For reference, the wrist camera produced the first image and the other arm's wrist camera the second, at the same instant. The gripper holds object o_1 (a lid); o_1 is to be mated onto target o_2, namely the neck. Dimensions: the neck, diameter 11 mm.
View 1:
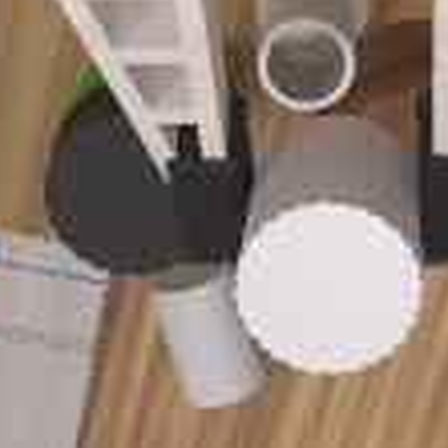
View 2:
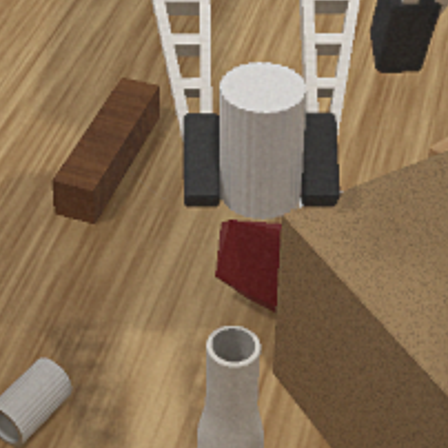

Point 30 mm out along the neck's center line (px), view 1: (297, 152)
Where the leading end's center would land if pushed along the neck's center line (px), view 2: (253, 345)
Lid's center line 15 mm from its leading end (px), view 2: (261, 127)

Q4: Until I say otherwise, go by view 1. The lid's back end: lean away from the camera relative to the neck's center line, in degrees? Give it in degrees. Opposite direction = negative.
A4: -0.7

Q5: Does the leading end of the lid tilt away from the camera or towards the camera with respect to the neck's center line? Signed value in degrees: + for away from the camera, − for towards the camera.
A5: +0.7

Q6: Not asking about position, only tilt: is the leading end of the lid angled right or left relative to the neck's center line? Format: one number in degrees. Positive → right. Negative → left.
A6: +0.8
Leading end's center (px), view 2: (260, 191)
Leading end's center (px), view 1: (336, 190)
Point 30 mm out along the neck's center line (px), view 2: (237, 236)

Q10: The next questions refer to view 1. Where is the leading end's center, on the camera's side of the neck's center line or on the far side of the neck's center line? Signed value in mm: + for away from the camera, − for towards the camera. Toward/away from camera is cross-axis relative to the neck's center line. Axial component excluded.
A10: -0.4
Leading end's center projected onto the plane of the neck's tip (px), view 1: (341, 64)
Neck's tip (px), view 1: (306, 65)
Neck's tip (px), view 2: (233, 345)
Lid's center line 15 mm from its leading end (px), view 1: (331, 249)
